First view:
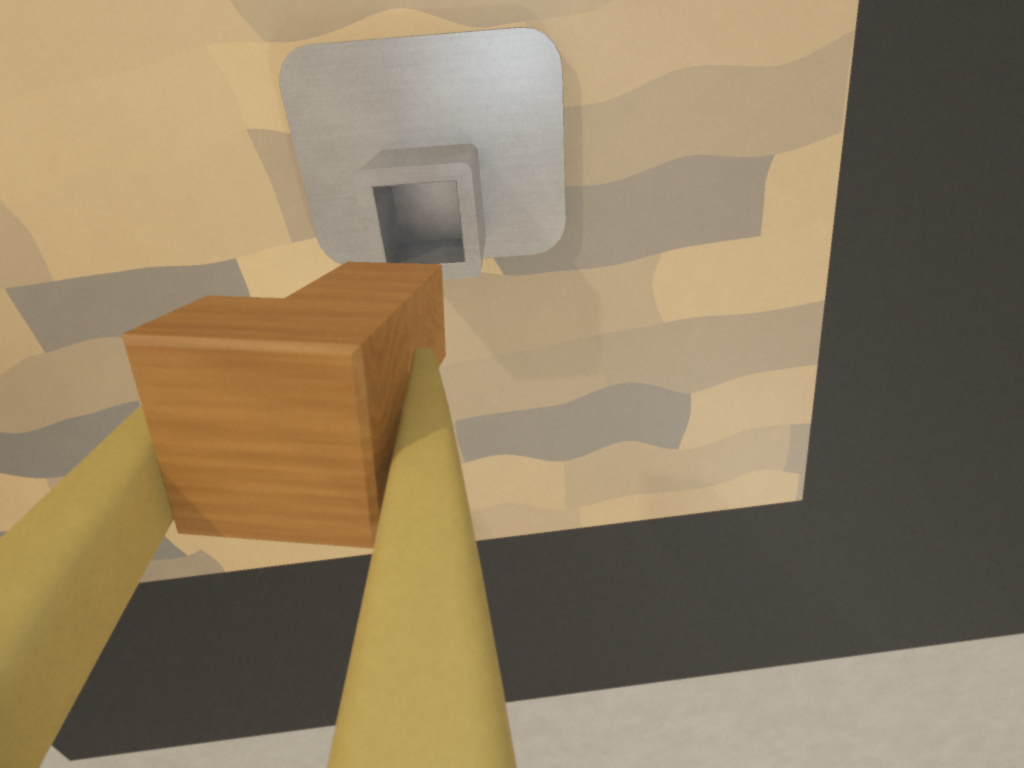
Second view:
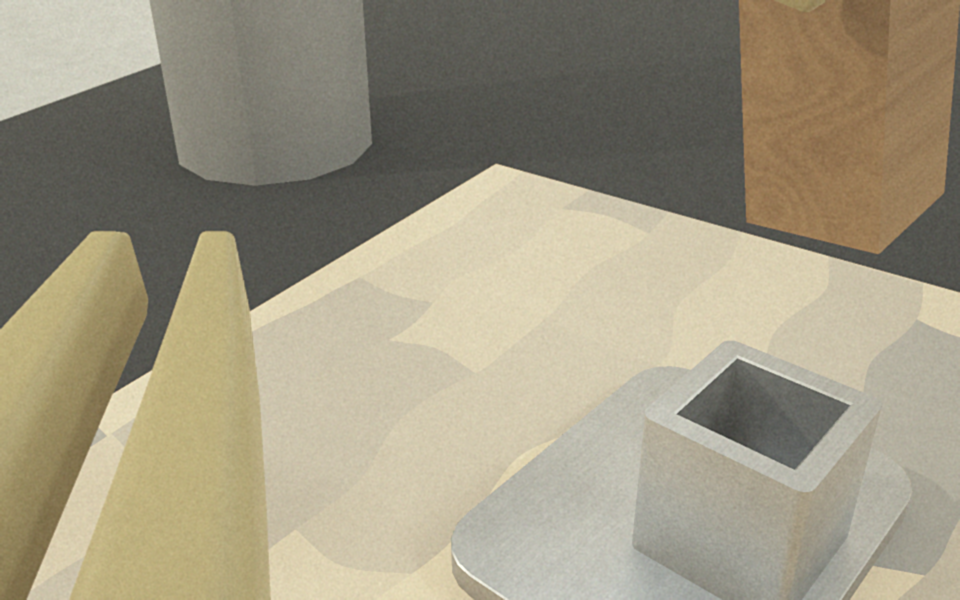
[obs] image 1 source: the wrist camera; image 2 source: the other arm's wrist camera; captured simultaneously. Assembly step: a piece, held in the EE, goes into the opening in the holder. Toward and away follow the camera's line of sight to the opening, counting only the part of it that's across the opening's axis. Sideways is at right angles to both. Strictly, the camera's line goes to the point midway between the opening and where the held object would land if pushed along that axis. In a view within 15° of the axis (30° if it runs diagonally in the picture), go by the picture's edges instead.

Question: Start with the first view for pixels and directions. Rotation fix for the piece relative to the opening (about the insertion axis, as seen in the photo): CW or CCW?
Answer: CCW
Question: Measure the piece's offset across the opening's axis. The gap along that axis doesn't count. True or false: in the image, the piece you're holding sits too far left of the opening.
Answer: False
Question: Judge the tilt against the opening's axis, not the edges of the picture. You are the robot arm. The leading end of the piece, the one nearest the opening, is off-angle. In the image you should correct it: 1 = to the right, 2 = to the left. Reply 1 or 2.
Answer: 2
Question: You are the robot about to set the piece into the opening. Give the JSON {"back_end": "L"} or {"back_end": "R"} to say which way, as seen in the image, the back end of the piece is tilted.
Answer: {"back_end": "L"}
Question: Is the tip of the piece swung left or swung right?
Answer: It's swung right.
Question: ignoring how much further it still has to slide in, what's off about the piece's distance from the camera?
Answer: it's too far
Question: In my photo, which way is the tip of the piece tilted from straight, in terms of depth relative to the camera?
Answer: Away from the camera
